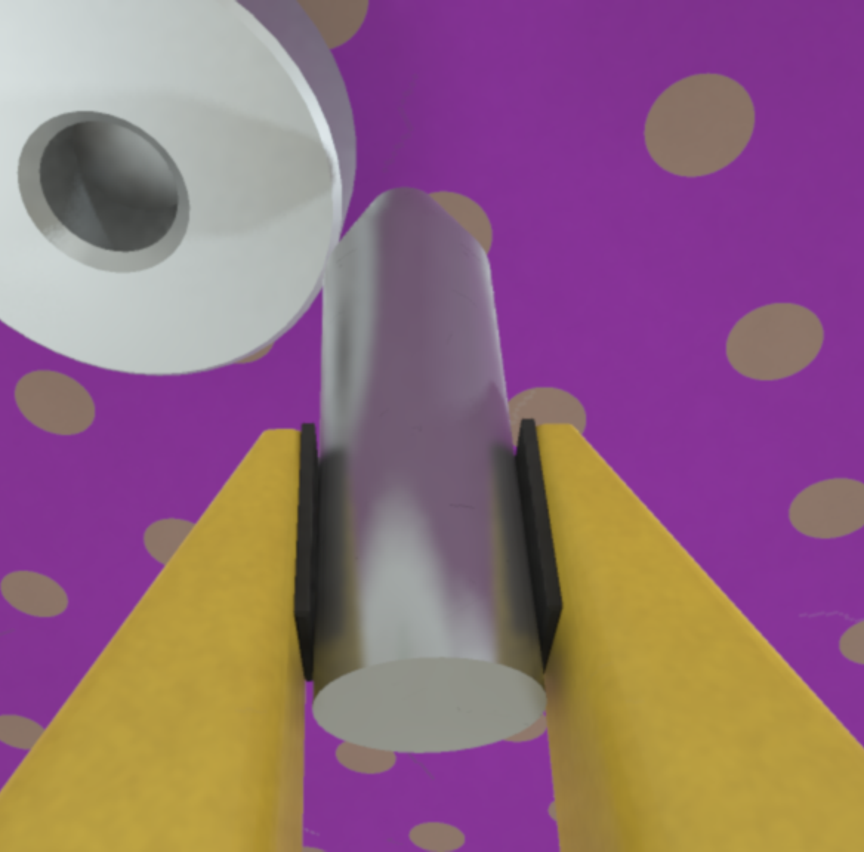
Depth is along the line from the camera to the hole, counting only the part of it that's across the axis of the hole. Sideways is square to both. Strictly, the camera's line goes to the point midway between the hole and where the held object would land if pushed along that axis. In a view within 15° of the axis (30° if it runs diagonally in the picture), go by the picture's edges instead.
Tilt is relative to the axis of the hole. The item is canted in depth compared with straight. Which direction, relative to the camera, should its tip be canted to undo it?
Away from the camera
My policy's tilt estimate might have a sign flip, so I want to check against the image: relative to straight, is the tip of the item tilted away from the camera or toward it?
The tip is tilted toward the camera.
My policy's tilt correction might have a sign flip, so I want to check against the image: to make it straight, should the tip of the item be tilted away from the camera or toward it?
The tip should be tilted away from the camera.
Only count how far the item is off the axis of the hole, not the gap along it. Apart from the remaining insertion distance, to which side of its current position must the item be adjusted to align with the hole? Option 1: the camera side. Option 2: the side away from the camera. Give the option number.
2
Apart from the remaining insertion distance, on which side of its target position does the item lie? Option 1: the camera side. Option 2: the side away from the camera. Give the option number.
1
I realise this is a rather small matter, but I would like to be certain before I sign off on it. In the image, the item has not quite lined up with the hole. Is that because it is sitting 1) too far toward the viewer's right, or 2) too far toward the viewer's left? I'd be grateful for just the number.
1
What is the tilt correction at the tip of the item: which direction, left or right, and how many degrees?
Right, 11°
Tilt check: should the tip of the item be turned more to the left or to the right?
right
